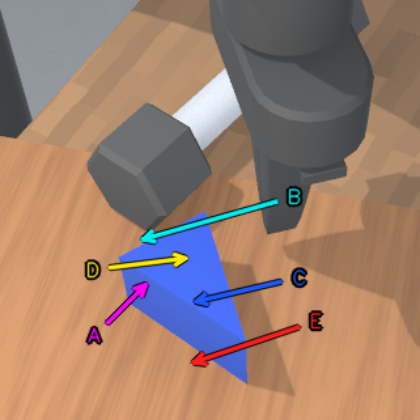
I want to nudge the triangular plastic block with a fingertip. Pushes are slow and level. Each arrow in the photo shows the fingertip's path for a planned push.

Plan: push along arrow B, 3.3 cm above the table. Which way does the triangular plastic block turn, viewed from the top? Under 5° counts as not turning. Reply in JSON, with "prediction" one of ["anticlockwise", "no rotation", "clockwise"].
{"prediction": "anticlockwise"}
